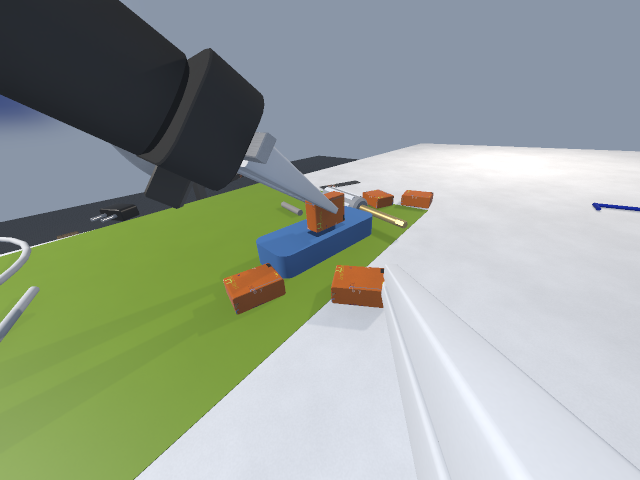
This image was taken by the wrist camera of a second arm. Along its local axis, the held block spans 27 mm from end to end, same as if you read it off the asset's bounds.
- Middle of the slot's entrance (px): (326, 228)
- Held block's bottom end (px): (326, 224)
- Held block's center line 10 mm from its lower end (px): (326, 214)
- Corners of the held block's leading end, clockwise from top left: (306, 228), (334, 217), (345, 220), (317, 233)
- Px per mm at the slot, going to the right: 1.1
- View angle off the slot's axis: 65°
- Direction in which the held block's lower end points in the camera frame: [0.06, 0.89, 0.45]
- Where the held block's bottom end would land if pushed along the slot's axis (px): (326, 228)
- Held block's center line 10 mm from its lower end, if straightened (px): (326, 214)
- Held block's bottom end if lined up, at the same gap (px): (326, 224)
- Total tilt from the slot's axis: 1°
